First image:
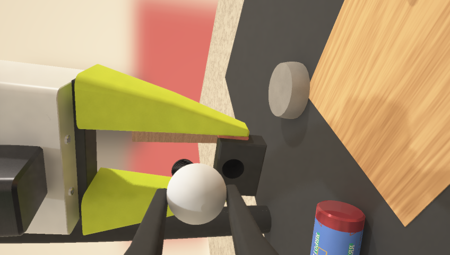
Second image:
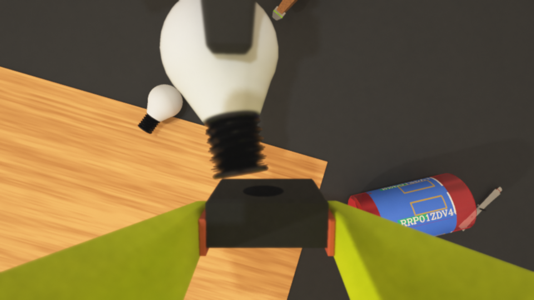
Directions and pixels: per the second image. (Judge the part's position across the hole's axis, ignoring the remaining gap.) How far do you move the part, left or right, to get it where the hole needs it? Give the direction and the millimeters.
6 mm right
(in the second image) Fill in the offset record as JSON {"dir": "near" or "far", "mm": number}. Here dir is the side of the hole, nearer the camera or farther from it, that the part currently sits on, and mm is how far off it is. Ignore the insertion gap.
{"dir": "near", "mm": 32}
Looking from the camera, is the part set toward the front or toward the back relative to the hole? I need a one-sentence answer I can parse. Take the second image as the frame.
It is set toward the front.
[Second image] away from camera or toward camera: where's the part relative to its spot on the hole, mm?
toward camera, 32 mm
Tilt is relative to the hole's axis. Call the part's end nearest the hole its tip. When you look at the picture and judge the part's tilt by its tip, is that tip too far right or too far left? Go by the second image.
The tip is too far right.
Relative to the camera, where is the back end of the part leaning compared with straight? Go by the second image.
Away from the camera
